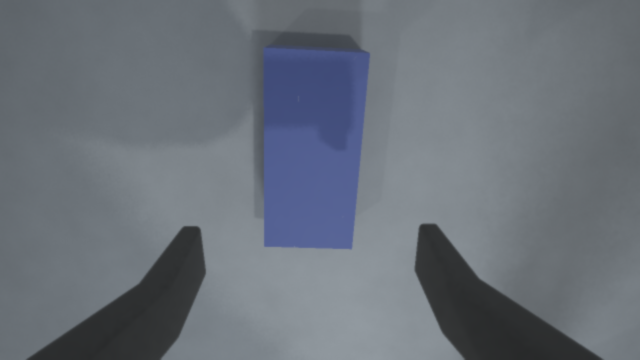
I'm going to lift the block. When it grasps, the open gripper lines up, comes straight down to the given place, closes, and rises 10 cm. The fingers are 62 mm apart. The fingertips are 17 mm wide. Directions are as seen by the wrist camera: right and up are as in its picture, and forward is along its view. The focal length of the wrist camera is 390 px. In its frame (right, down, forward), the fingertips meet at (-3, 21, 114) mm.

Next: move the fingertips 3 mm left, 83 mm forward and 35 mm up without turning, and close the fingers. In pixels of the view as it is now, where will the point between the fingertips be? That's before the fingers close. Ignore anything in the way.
(309, 151)

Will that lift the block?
Yes
